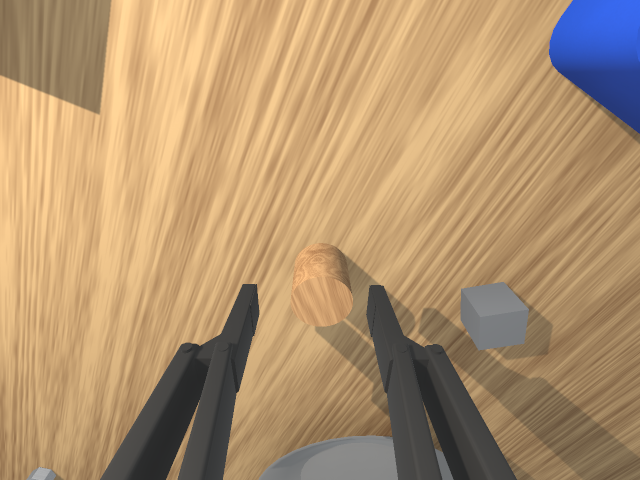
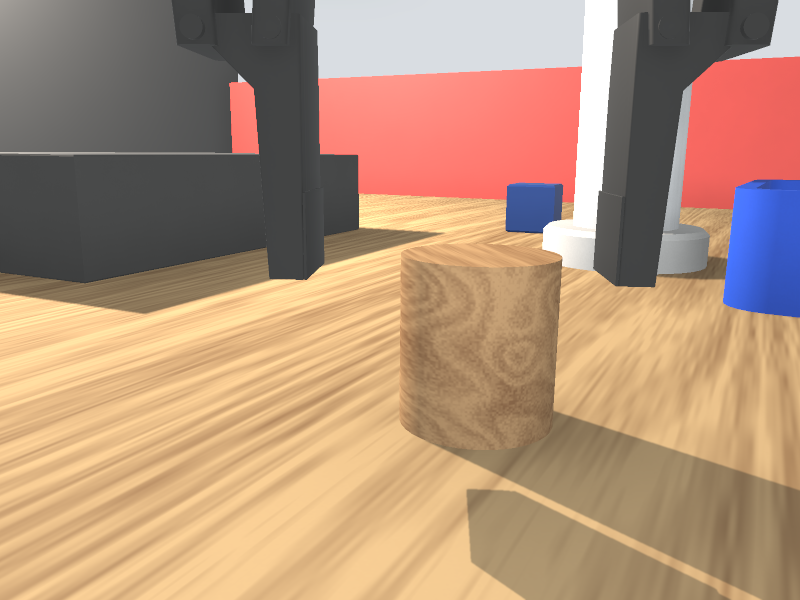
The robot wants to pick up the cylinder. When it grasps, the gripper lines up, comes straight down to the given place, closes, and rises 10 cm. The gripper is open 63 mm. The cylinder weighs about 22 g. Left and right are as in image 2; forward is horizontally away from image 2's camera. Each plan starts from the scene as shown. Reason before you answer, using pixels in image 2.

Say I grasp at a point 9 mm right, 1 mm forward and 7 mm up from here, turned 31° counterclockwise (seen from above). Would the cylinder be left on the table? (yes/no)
Open fingertips: (371, 250) and (608, 235)
Their height above the table: 41 mm
Way in: clear.
Between the pads: nothing. They close 3 mm short of it.
Answer: yes

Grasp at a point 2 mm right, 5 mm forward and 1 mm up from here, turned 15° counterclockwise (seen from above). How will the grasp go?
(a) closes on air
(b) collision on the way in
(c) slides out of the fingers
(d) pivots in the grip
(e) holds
Open fingertips: (326, 270) and (593, 263)
Their height above the table: 35 mm
Way in: clear.
The fingers overlap it by 4 mm from their tips.
Width at the pads: 35 mm
Once gripped, the pads press on it head-on.
Weight: about 22 g
Center of mass: (477, 338), 4 mm horizontally from the middle of where it's gripped
The pads can hold that.
Answer: e

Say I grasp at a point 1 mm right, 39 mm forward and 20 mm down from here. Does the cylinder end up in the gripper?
Open fingertips: (338, 318) and (562, 324)
Their height above the table: 14 mm
Way in: clear.
Between the pads: nothing. They close 9 mm to the side of it.
Answer: No
